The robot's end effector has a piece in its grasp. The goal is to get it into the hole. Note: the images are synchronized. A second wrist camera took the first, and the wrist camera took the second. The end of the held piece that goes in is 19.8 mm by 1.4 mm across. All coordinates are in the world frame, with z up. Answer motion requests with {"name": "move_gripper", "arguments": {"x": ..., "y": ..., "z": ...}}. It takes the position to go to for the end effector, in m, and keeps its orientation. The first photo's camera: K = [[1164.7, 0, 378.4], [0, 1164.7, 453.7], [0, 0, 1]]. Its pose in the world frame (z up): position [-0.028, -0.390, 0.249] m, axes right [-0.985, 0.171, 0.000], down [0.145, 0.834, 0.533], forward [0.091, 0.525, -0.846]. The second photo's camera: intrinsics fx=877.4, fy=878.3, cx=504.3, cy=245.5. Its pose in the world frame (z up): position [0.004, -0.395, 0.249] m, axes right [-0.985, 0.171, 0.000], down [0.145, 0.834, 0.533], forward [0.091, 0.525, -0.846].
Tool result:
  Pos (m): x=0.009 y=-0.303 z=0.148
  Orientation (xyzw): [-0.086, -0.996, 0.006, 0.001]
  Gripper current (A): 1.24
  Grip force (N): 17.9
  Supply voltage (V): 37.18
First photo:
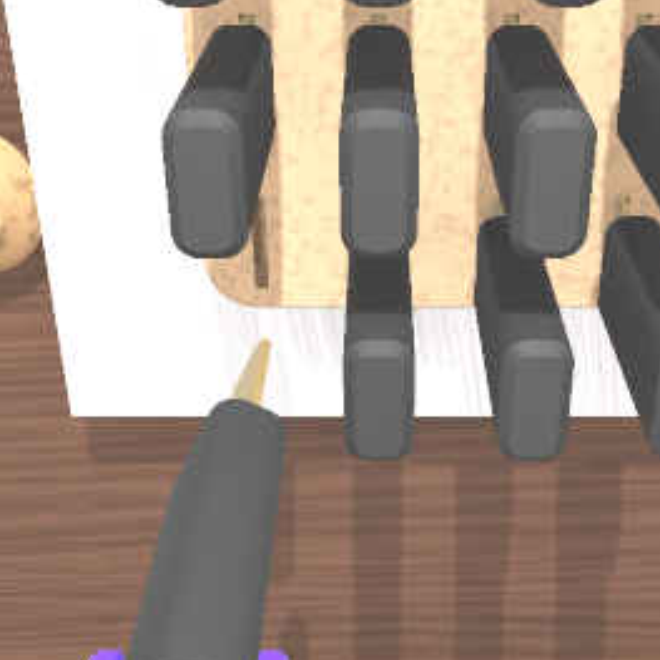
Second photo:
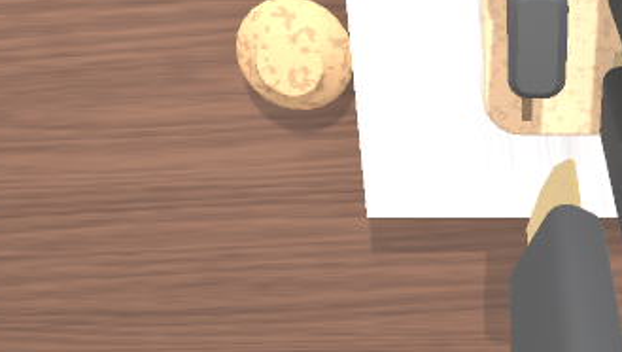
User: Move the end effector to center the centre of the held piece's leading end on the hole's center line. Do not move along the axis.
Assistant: {"name": "move_gripper", "arguments": {"x": 0.013, "y": -0.301, "z": 0.148}}
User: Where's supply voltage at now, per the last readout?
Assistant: 37.18 V
